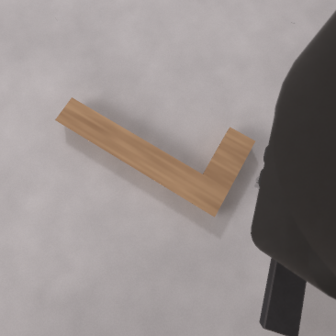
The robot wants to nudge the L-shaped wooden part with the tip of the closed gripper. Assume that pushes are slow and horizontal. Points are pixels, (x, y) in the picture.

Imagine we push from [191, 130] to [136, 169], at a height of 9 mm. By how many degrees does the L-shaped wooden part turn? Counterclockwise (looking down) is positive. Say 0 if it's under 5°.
0
